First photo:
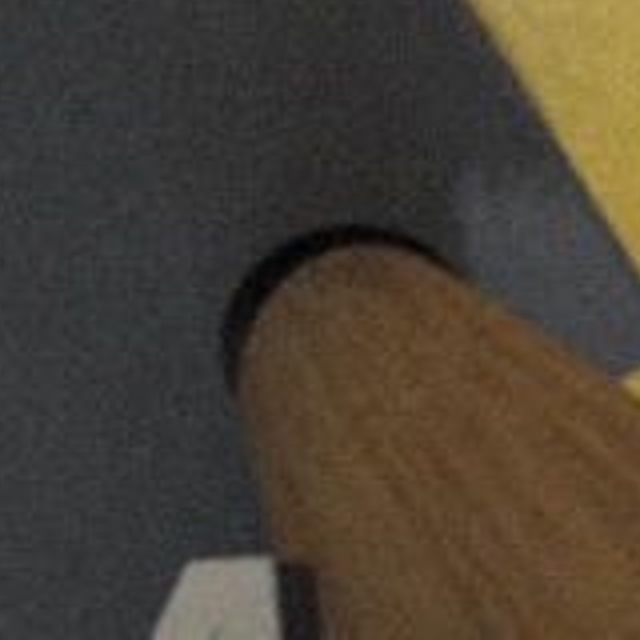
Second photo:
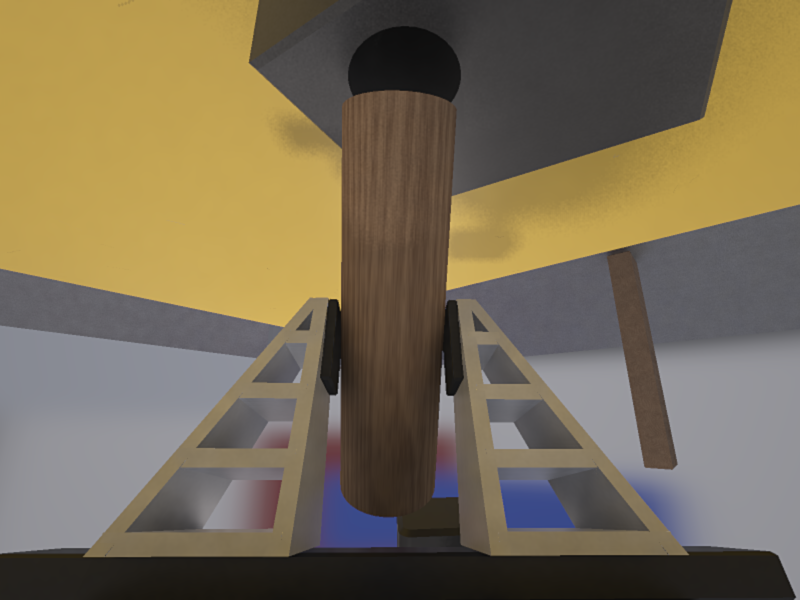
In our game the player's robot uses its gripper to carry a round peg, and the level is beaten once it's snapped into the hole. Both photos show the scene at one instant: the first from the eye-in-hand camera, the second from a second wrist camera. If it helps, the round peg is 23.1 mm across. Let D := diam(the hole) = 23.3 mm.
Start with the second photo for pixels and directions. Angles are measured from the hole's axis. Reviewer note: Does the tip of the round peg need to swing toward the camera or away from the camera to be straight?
The tip needs to swing 28° away from the camera.
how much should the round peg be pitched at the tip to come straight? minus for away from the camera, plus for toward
-28°
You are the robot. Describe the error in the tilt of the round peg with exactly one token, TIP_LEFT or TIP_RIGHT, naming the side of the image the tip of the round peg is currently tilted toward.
TIP_RIGHT
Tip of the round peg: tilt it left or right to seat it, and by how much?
Left by 2°
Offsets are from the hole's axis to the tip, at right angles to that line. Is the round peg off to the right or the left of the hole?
It's off to the left.
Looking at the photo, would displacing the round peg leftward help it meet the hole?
No
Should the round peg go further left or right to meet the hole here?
right
